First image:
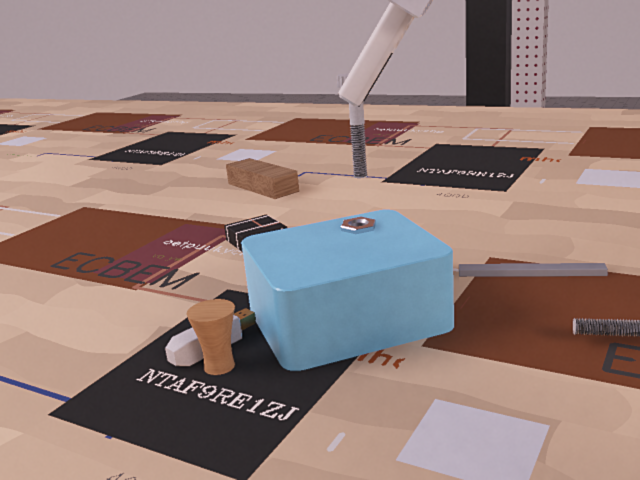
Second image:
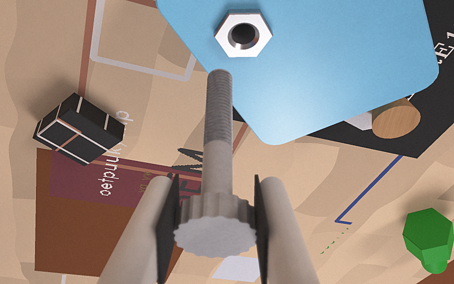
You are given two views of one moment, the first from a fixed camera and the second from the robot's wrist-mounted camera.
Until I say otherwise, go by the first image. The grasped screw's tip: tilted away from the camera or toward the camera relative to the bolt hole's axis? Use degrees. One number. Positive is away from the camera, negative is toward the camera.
-3
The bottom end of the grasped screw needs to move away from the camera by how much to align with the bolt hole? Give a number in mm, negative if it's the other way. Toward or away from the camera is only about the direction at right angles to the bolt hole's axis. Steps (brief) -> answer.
The first image: tip at [360, 176], bolt hole at [358, 222]
The second image: tip at [219, 77], bolt hole at [243, 36]
Let g be the gap along the axis, d the offset away from the first image's camera, and s the offset to the right in the first image
s ≈ 2.9 mm
In the first image it looks 25.2 mm out along the axis: 0.94 g + 0.35 d = 25.2
In the second image it looks -8.8 mm across the axis (right is positive): -1.0 d - 0.03 s = -8.8
Solving: g = 23.6 mm, d = 8.7 mm
=> -8.7
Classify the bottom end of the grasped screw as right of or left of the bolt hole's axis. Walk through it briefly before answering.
Tip at [360, 176], bolt hole at [358, 222]
Gap along the axis ≈ 23.7 mm
Pushed straight in, it lands at [363, 217]
Its miss has a component of 5.2 px right
Scale that way ≈ 1.79 px/mm
Offset = 5.2 / 1.79 = 2.9 mm
=> Right
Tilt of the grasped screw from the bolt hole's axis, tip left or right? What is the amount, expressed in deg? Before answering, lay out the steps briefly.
Tip at [360, 176]
30 mm back along its center line: [357, 122]
If it were straight, that would be at [356, 122]
The difference has a component of 0.4 px right
At about 1.87 px/mm, that's 0.4 / 1.87 = 0.2 mm
Its back end leans asin(0.2 / 30) = 0° that way
=> 0°
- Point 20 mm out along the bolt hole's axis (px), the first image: [355, 188]
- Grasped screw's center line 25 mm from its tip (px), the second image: [218, 137]
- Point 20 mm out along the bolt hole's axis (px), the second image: [247, 73]
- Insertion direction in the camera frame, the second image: [-0.04, -0.75, 0.66]
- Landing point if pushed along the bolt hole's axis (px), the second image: [217, 33]
